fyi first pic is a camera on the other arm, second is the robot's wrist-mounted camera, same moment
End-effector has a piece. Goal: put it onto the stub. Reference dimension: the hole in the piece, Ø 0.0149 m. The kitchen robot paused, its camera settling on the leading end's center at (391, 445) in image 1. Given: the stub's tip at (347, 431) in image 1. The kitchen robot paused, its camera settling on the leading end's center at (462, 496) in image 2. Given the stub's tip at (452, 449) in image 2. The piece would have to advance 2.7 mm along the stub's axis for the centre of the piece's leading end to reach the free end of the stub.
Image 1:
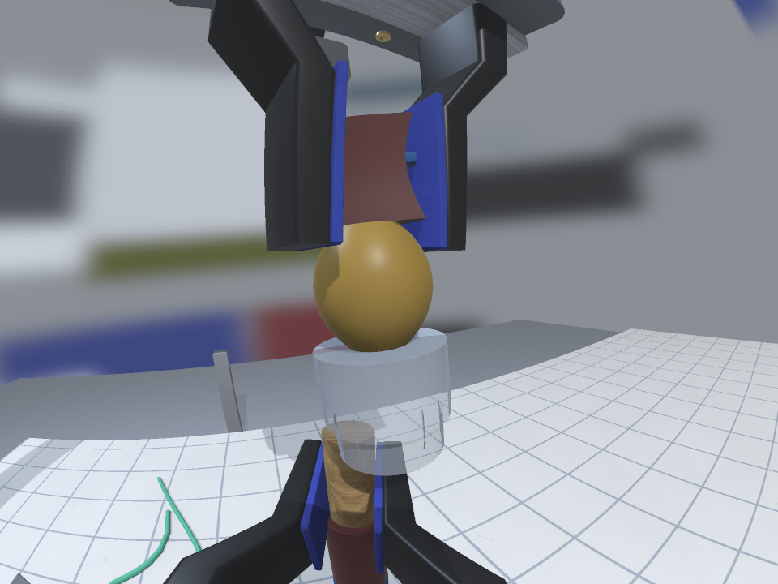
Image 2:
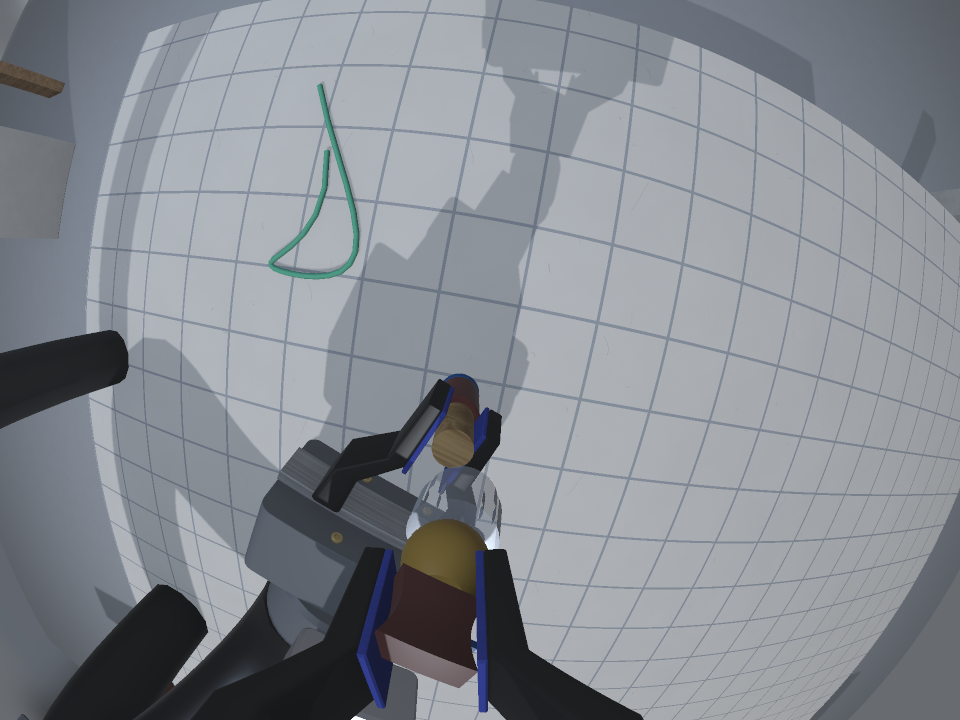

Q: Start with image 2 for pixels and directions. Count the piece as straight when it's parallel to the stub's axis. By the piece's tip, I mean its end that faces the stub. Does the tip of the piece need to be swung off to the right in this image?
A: No.

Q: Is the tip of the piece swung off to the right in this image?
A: Yes.

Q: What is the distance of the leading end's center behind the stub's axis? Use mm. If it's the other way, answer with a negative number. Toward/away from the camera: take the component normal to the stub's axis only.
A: 16

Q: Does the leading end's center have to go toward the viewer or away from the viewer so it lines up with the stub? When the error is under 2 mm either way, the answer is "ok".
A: toward

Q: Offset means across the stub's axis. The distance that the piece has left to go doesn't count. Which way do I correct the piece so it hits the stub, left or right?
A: left

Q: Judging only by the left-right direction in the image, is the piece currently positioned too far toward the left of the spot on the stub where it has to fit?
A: No

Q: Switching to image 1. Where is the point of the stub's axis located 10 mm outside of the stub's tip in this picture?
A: (345, 396)

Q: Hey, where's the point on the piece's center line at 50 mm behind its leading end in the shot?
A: (364, 208)

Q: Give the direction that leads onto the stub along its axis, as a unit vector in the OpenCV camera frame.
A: [0.01, 1.00, 0.05]

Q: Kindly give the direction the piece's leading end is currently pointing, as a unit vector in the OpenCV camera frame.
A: [0.10, 0.99, 0.11]

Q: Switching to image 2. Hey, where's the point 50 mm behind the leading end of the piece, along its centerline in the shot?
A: (435, 602)

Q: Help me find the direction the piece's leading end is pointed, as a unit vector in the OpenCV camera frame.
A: [0.09, -0.20, 0.98]

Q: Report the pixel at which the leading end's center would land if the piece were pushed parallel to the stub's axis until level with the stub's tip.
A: (463, 492)

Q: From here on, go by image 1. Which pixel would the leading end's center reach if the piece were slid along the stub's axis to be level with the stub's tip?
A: (391, 455)

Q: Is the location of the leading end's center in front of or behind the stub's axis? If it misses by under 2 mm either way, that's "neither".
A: in front

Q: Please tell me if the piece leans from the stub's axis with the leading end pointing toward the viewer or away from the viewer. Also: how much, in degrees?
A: away, 3°

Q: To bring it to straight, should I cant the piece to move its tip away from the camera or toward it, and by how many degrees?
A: Tip toward the camera, 3°

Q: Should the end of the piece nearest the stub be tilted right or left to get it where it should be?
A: left

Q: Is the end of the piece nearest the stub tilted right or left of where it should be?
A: right
